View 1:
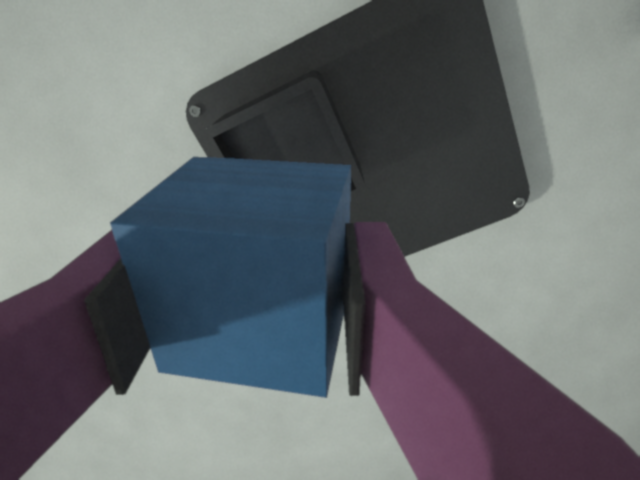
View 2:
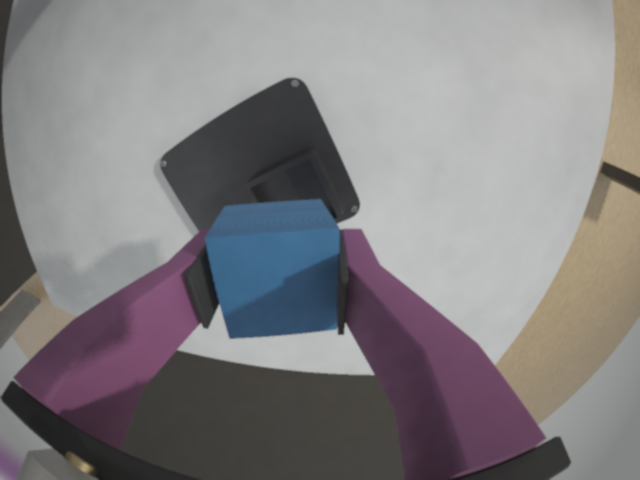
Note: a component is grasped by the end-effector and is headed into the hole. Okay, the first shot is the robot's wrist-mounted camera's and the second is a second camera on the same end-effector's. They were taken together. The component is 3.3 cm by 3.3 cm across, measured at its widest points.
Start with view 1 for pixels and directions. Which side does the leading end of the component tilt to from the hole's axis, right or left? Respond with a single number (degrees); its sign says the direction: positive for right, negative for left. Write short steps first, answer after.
Leading end at [275, 230]
20 mm back along its center line: [245, 285]
If it were straight, that would be at [263, 279]
The difference has a component of 15.2 px left
At about 5.58 px/mm, that's 15.2 / 5.58 = 2.7 mm
Its tail end leans asin(2.7 / 20) = 8° that way, so its leading end points right
Answer: 8
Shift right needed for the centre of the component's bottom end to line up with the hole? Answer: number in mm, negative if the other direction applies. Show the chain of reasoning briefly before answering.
Leading end at [275, 230], hole at [286, 163]
Gap along the axis ≈ 48.2 mm
Pushed straight in, it lands at [292, 167]
Its miss has a component of 6.6 px right
Scale that way ≈ 3.09 px/mm
Offset = 6.6 / 3.09 = 2.1 mm
Answer: -2.1
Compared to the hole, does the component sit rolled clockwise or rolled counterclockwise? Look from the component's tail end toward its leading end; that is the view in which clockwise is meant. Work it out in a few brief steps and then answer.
Across its leading end, its midline runs from [206, 225] to [349, 237]
Matched to the hole, that would run from [216, 250] to [343, 208]
So it's rolled about 25° clockwise
Answer: Clockwise
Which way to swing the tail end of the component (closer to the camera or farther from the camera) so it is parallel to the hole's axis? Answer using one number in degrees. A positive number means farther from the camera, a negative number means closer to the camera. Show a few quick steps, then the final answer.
If it were straight, the component would be seen about 27° from end-on
It's seen about 35° from end-on
Its tail end leans 35 - 27 = 8° farther from the camera, so its leading end points closer to the camera
Answer: -8
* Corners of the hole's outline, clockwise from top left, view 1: [212, 137], [311, 88], [356, 189], [264, 228]
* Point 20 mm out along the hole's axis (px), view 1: [279, 184]
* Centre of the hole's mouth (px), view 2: [294, 202]
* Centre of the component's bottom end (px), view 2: [275, 246]
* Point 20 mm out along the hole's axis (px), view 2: [289, 217]
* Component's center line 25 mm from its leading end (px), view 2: [277, 283]
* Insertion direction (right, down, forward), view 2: [0.01, -0.47, 0.88]
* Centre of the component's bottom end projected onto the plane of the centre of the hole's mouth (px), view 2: [290, 200]
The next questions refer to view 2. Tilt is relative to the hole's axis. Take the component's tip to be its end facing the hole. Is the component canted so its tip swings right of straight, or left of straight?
Left
